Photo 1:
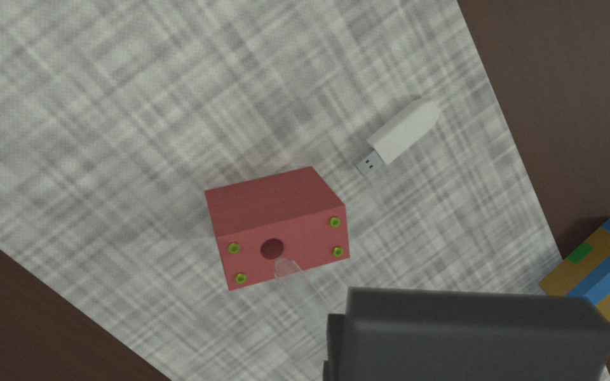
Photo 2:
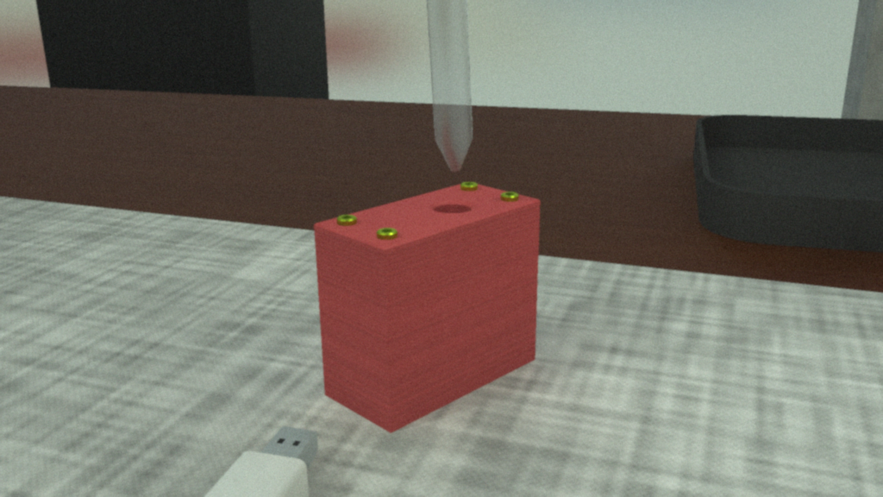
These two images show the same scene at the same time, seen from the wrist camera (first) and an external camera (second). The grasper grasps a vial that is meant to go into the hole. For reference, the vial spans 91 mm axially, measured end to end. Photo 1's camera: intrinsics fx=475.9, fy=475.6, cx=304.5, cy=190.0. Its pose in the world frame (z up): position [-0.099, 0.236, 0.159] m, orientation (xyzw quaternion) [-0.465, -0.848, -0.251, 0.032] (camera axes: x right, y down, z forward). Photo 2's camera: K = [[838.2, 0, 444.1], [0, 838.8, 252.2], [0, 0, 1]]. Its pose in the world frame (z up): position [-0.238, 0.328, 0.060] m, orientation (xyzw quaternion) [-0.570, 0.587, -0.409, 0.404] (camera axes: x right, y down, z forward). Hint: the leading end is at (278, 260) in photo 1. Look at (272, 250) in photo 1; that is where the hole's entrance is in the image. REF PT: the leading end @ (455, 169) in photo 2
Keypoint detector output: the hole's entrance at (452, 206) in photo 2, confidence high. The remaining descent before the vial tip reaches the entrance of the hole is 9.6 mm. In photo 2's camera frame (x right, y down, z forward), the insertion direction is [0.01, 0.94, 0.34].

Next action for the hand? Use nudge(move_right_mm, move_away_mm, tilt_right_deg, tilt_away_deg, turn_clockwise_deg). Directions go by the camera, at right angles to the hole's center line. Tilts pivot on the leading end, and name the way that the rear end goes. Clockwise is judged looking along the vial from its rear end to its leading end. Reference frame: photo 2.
nudge(-0.8, 1.0, 3, 6, 0)
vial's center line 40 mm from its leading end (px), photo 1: (322, 320)
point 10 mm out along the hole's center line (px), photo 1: (278, 263)
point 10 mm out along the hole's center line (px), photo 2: (452, 167)
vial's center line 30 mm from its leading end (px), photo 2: (449, 45)
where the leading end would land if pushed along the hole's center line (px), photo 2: (455, 207)
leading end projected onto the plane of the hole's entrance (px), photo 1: (272, 247)
